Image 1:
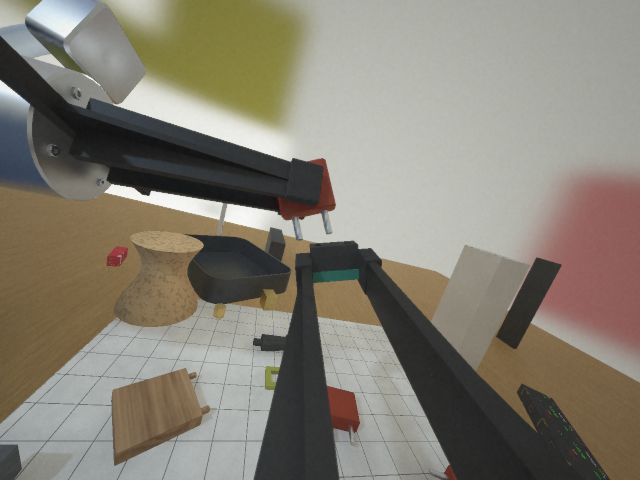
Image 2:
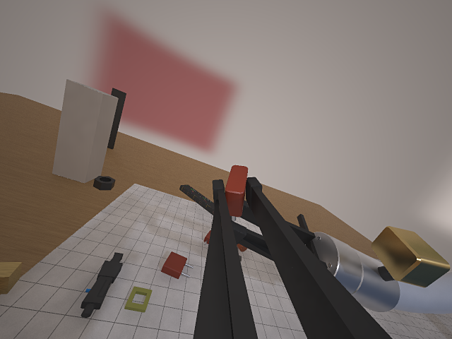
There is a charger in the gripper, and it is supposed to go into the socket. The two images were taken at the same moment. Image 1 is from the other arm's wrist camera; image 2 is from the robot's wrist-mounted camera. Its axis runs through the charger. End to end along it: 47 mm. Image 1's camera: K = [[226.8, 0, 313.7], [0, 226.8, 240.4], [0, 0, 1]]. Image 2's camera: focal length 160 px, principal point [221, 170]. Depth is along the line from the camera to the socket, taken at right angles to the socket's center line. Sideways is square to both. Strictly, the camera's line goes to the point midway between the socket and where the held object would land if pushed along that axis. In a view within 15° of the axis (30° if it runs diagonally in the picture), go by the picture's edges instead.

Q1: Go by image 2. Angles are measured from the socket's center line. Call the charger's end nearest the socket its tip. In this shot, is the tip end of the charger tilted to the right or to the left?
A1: It's tilted to the right.

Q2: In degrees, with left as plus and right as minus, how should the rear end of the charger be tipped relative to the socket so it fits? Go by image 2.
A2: -15°

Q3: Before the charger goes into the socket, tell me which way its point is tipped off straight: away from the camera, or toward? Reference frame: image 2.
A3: Away

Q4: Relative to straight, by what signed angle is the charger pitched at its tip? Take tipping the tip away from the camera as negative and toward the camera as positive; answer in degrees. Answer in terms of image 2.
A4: -12°

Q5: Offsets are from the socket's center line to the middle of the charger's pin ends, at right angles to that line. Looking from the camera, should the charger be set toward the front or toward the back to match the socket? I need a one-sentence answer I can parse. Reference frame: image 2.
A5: It should be set toward the back.

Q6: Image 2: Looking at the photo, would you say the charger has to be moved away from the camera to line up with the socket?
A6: Yes

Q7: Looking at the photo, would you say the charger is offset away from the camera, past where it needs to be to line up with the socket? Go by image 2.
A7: No

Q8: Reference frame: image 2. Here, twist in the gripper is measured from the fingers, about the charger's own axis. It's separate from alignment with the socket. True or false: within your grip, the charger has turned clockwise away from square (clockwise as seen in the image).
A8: True

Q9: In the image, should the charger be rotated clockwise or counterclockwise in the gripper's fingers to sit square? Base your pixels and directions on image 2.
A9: counterclockwise

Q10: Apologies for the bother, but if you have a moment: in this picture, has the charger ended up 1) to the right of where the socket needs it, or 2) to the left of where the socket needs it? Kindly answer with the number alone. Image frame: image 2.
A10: 1

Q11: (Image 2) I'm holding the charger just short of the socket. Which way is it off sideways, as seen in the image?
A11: Right.
